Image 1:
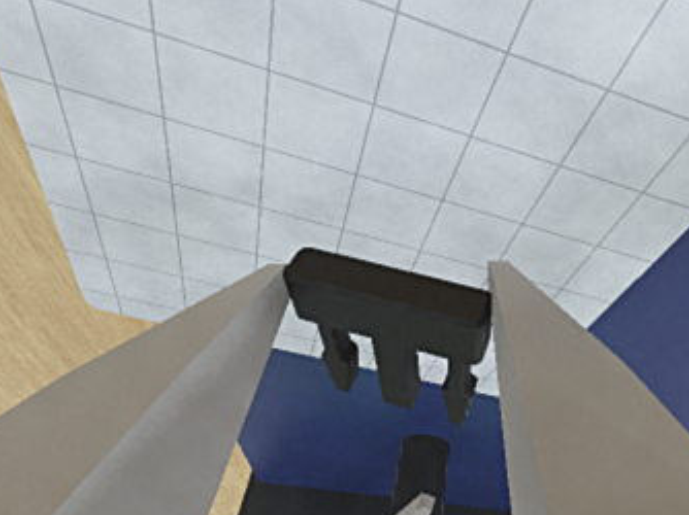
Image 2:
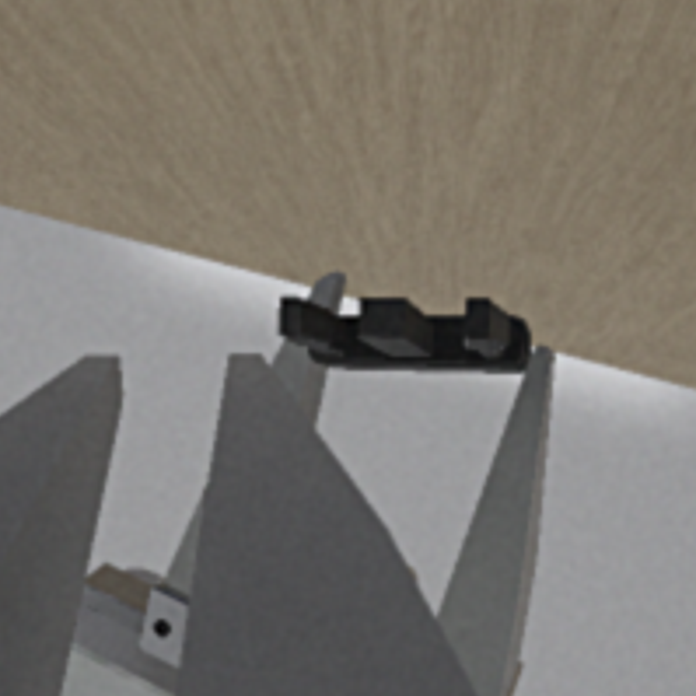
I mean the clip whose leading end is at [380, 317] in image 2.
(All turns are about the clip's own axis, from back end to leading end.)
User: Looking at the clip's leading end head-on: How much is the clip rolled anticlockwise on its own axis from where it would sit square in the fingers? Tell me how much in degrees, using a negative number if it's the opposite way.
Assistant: 19

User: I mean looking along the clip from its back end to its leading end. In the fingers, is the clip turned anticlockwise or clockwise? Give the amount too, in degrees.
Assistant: clockwise, 19 degrees

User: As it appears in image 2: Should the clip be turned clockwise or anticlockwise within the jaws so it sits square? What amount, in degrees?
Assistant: clockwise, 19 degrees
